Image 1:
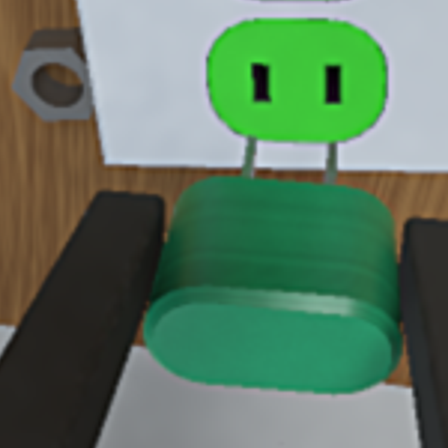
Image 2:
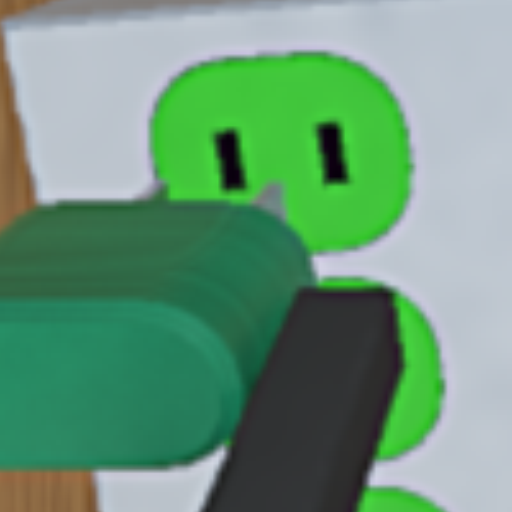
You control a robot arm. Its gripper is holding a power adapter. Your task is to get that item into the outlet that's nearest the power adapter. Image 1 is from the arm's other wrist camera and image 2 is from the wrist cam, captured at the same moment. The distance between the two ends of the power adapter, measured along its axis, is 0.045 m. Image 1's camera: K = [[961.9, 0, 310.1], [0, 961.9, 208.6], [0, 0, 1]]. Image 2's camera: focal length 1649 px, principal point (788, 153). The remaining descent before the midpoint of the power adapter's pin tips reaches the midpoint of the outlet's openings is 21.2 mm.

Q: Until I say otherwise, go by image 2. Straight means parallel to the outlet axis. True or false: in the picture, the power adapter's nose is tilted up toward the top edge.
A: True
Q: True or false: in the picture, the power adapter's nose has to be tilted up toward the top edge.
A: False
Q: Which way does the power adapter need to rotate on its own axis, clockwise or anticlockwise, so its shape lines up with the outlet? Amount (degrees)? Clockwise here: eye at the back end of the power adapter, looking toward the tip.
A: anticlockwise, 5 deg
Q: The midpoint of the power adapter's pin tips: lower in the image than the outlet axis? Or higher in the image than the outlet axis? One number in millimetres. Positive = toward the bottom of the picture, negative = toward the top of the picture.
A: -0.1
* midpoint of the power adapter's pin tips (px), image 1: (291, 154)
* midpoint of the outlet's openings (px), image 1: (297, 84)
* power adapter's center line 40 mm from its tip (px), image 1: (275, 322)
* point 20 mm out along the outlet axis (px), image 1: (290, 149)
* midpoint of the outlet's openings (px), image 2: (281, 157)
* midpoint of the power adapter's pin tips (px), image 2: (222, 206)
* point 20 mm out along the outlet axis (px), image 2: (228, 203)
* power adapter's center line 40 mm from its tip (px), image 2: (73, 367)
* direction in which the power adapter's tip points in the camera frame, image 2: [0.00, -0.32, 0.95]
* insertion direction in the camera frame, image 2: [0.00, -0.26, 0.97]
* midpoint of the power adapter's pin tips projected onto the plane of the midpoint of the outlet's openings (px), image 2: (278, 156)
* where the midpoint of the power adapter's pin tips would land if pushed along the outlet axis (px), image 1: (298, 84)
